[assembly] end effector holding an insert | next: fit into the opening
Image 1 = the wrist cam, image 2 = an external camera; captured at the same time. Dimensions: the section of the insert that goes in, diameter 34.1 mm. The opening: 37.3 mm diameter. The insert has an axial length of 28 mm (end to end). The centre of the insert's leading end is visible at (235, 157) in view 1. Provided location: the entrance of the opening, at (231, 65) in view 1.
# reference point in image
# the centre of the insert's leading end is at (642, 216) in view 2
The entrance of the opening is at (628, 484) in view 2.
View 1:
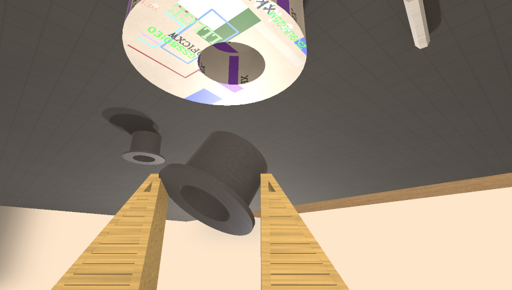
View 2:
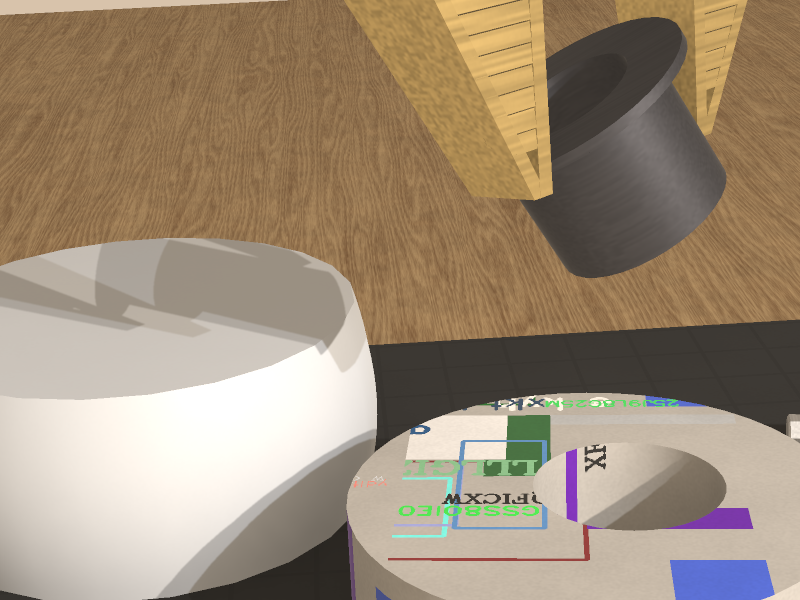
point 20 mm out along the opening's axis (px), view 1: (230, 96)
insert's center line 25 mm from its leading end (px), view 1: (208, 198)
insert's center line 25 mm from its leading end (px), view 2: (574, 109)
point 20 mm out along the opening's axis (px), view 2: (629, 389)
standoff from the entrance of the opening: 53.7 mm
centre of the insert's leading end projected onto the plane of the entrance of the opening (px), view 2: (640, 477)
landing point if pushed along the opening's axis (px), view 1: (238, 65)
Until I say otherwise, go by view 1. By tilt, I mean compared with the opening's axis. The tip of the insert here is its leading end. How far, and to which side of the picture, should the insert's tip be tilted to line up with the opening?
27° to the left
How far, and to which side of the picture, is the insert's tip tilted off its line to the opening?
27° to the right
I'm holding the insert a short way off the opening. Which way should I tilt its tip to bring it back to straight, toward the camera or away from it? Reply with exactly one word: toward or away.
toward
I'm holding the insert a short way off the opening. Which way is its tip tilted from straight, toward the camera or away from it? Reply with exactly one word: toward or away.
away
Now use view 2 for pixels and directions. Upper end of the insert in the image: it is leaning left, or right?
left
